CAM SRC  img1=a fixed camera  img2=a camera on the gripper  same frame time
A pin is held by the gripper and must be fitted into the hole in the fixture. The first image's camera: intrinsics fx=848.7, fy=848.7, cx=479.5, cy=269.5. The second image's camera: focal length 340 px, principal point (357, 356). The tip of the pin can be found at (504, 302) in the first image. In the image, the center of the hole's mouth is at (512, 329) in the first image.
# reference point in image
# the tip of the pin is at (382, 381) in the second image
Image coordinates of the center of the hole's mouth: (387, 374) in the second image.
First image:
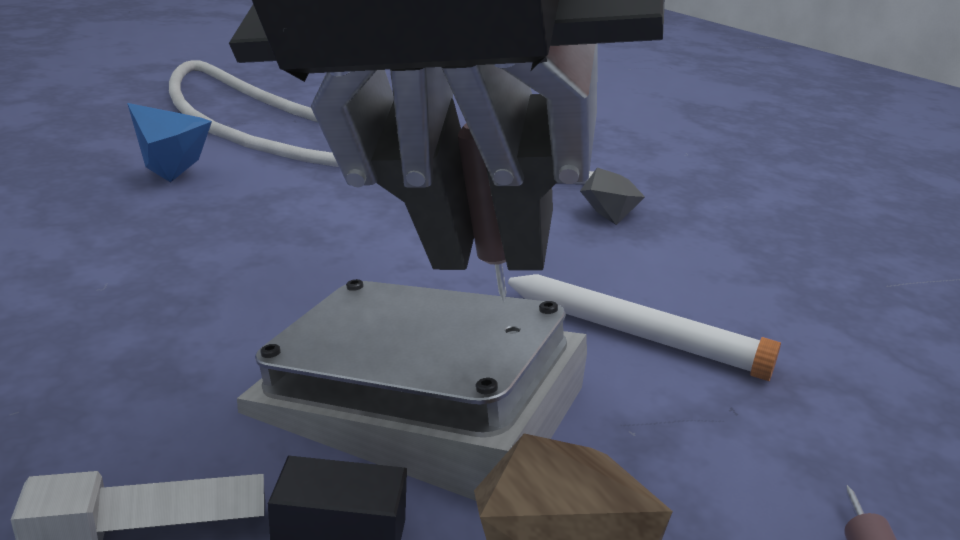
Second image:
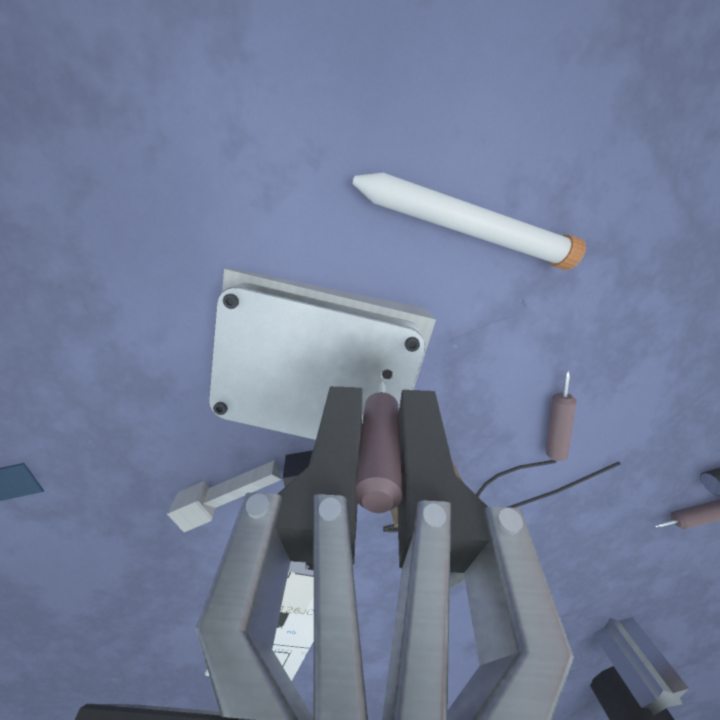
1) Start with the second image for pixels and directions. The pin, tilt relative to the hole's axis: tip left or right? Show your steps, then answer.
Tip at (382, 381)
50 mm back along its center line: (378, 490)
If it were straight, that would be at (386, 473)
The difference has a component of 9.2 px left
At about 4.41 px/mm, that's 9.2 / 4.41 = 2.1 mm
Its tail end leans asin(2.1 / 50) = 2° that way, so its tip points right
Answer: right

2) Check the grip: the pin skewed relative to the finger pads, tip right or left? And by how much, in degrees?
right, 2°

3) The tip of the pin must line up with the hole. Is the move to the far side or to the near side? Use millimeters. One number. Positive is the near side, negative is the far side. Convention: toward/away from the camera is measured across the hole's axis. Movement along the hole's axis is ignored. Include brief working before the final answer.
The second image: tip at (382, 381), hole at (387, 374)
The first image: tip at (504, 302), hole at (512, 329)
Let g be the gap along the axis, d the offset away from the second image's camera, and s the offset to the right in the second image
s ≈ -1.9 mm
In the second image it looks 2.2 mm out along the axis: 0.4 g + 0.92 d + 0.02 s = 2.2
In the first image it looks 8.0 mm out along the axis: 0.88 g - 0.46 d - 0.06 s = 8.0
Solving: g = 8.3 mm, d = -1.2 mm
Answer: -1.2

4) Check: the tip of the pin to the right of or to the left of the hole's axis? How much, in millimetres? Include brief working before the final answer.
Tip at (382, 381), hole at (387, 374)
Gap along the axis ≈ 8.3 mm
Pushed straight in, it lands at (382, 372)
Its miss has a component of 4.9 px left
Scale that way ≈ 2.6 px/mm
Offset = 4.9 / 2.6 = 1.9 mm
Answer: left, 1.9 mm

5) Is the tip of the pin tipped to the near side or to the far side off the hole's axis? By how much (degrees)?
near side, 6°

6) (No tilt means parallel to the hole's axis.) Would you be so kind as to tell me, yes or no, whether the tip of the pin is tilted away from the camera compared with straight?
No
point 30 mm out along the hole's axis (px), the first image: (504, 232)
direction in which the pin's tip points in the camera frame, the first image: [0.14, 0.87, 0.48]
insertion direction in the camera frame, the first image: [0.09, 0.91, 0.40]
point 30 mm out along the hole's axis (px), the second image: (390, 414)
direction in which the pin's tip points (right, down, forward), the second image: [0.09, -0.44, 0.90]
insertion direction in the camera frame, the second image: [0.05, -0.35, 0.94]
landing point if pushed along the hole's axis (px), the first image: (506, 327)
